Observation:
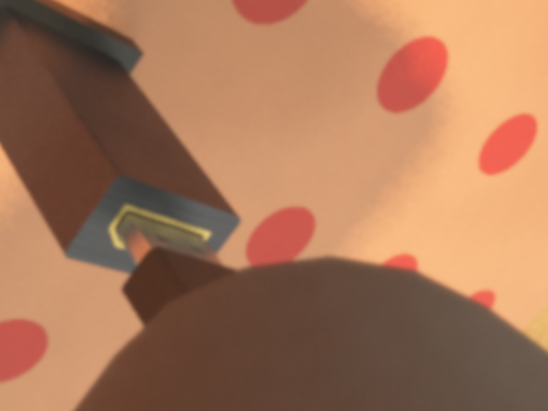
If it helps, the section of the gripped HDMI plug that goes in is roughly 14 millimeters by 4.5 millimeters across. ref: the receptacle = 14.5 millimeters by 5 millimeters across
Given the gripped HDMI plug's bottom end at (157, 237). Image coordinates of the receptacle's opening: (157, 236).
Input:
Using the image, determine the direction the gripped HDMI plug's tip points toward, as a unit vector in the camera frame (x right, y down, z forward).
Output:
[-0.51, -0.68, 0.53]
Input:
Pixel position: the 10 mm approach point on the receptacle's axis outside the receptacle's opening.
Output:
(190, 284)
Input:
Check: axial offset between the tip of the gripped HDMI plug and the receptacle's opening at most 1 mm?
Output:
Yes
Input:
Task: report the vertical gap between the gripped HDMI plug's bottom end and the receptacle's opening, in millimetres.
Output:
0
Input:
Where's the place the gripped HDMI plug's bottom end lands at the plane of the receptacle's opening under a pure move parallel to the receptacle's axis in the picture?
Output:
(156, 236)
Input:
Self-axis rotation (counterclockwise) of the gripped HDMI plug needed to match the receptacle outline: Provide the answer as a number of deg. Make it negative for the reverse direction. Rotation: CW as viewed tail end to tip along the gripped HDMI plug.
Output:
0.0
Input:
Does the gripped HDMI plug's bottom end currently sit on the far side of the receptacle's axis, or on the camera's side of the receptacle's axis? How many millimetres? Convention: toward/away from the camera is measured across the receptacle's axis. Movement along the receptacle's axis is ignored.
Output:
0 mm
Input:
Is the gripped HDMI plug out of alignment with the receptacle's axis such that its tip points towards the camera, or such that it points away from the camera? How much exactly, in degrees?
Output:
0.0°
